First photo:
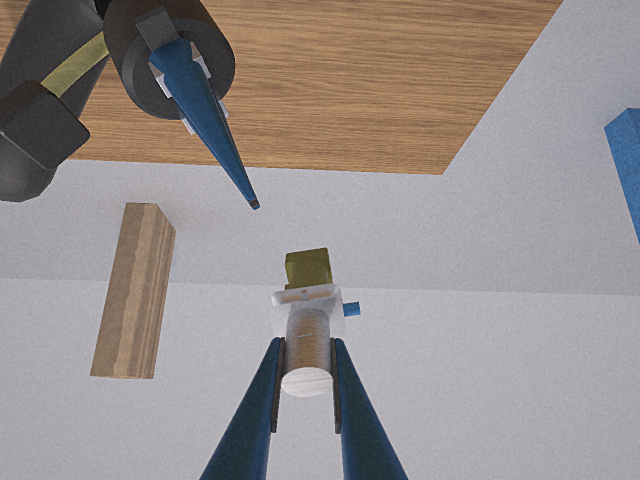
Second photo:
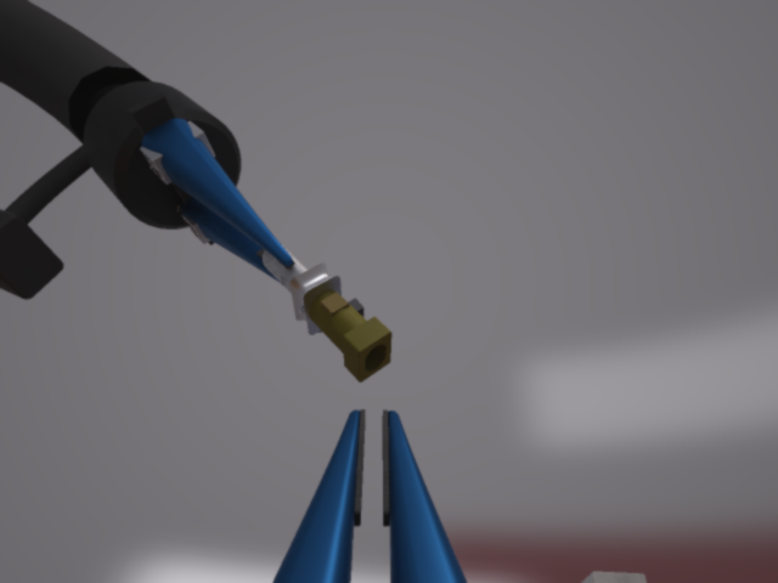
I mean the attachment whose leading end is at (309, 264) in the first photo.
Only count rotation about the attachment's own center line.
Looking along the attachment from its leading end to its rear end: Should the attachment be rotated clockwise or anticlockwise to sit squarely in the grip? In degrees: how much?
anticlockwise, 10.7°
